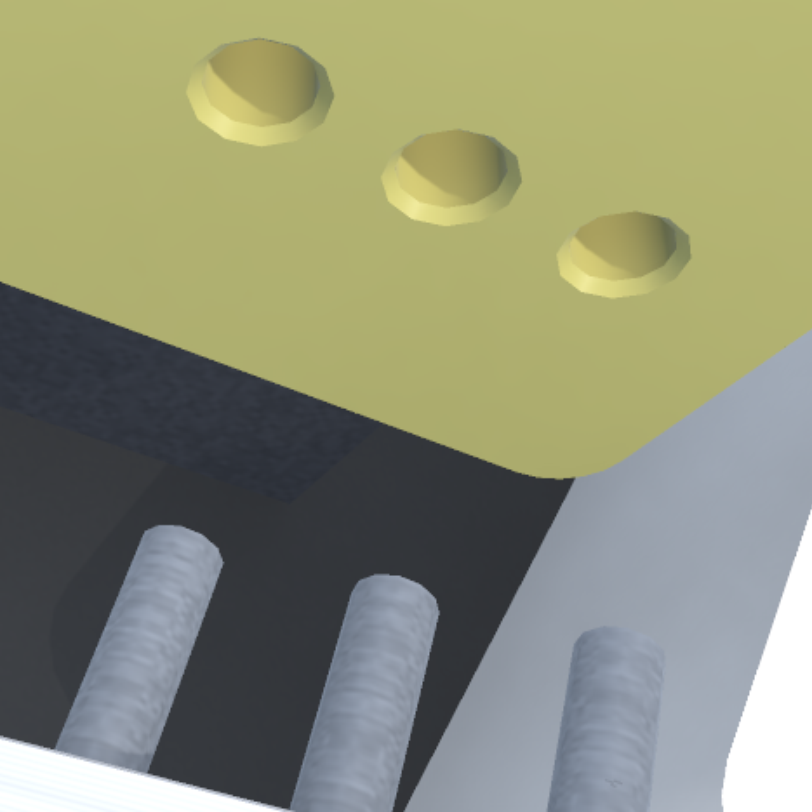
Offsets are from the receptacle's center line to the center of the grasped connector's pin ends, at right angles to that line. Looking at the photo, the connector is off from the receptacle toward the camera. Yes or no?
No
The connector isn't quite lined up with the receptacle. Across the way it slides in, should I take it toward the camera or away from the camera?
toward
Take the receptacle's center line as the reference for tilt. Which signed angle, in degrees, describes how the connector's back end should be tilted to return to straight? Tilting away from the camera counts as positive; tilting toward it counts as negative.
+9°
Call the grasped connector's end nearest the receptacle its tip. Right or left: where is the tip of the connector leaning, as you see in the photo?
right
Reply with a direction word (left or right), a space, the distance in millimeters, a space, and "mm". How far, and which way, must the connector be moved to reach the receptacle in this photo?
right 3.4 mm
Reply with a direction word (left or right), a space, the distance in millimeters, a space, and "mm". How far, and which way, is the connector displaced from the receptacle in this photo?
left 3.4 mm
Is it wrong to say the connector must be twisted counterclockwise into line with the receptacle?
Yes
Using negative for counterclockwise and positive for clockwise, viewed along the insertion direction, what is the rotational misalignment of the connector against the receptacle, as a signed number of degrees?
-30°
